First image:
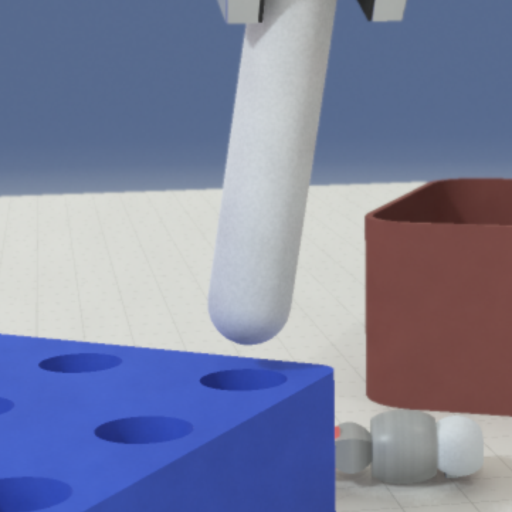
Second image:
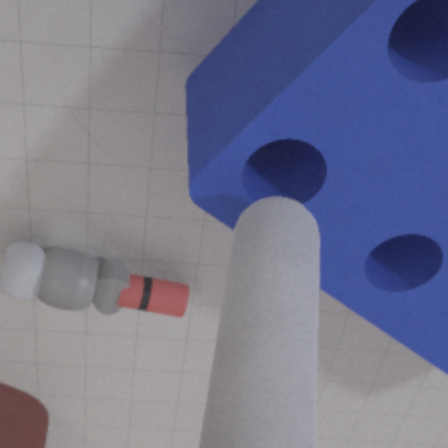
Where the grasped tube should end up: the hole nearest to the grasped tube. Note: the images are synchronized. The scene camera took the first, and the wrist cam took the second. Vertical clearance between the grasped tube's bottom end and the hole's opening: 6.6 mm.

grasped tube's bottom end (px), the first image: (243, 343)
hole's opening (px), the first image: (243, 379)
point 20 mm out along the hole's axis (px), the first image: (241, 288)
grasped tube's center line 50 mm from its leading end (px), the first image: (276, 117)
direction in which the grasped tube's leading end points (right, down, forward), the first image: [-0.15, 0.98, 0.11]
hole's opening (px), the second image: (284, 175)
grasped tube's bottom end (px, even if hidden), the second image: (278, 214)
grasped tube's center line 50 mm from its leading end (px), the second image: (262, 388)
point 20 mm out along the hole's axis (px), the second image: (295, 231)
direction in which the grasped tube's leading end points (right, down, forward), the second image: [0.18, -0.65, 0.74]
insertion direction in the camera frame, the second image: [0.02, -0.66, 0.75]
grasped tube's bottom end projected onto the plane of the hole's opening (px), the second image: (275, 196)
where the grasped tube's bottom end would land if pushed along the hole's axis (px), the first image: (244, 372)
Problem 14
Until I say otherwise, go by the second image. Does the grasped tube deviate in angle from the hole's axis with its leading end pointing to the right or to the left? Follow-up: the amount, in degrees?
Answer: right, 9 degrees
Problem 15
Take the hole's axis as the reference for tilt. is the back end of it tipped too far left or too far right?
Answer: left
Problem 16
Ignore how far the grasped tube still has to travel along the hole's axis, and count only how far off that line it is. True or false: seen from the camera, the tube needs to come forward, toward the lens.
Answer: True
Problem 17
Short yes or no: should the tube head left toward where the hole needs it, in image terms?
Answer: No
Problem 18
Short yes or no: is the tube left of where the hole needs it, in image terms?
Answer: Yes
